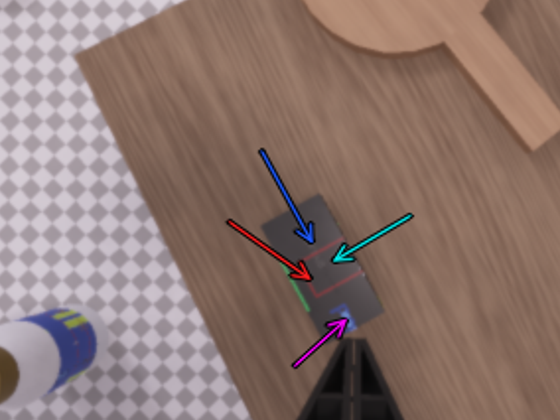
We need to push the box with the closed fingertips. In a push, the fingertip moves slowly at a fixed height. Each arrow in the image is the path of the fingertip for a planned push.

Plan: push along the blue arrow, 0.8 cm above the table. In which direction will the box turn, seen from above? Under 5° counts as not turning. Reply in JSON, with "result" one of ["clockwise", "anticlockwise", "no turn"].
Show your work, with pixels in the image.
The push goes from (261, 151) to (311, 241).
In the image, it goes mostly down.
The center of mass is at (323, 266).
The push's line passes through the center of mass.
Pushing down, through the center of mass, slides it with almost no turn.
Answer: {"result": "no turn"}
